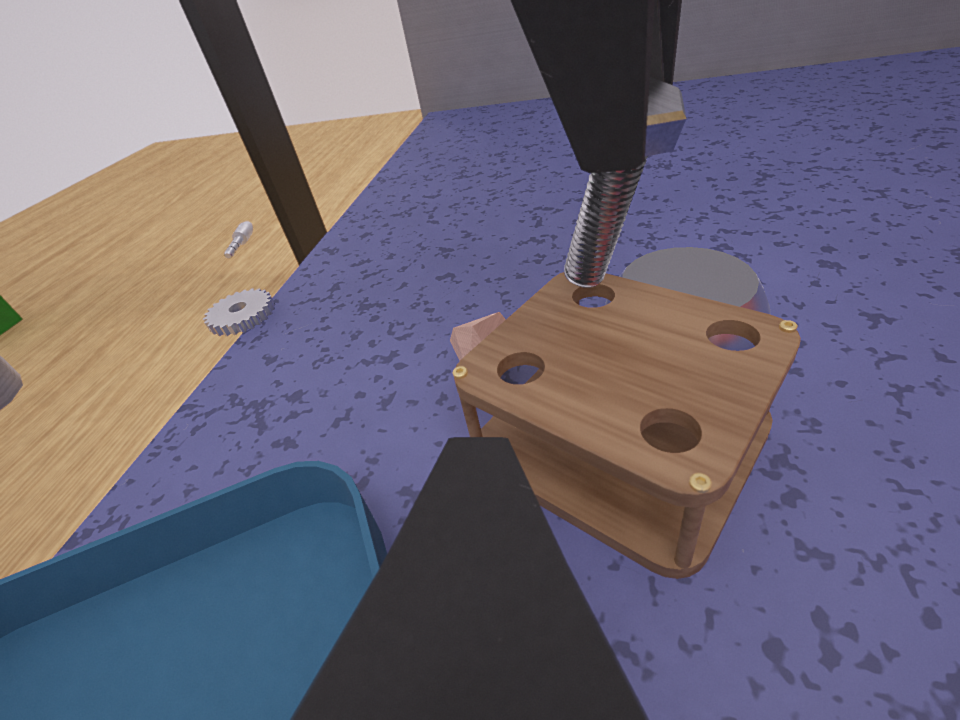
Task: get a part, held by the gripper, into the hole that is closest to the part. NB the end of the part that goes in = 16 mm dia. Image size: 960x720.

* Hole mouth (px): [593, 295]
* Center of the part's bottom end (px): [583, 274]
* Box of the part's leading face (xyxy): [565, 261, 601, 287]
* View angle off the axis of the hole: 56 degrees
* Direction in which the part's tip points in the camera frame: [-0.06, 0.58, 0.81]
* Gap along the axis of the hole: 10 mm
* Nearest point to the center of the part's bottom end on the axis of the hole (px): [593, 274]
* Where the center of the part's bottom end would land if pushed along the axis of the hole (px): [583, 294]
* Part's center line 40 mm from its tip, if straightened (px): [580, 172]
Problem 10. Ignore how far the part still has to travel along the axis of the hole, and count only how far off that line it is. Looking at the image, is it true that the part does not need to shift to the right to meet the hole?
No
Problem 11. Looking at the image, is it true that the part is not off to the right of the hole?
Yes
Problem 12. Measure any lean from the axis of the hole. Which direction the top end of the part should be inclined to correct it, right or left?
It should be inclined to the left.
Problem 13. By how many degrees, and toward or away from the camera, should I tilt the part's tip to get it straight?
12 degrees, toward the camera.
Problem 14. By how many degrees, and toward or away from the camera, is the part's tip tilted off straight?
12 degrees, away from the camera.
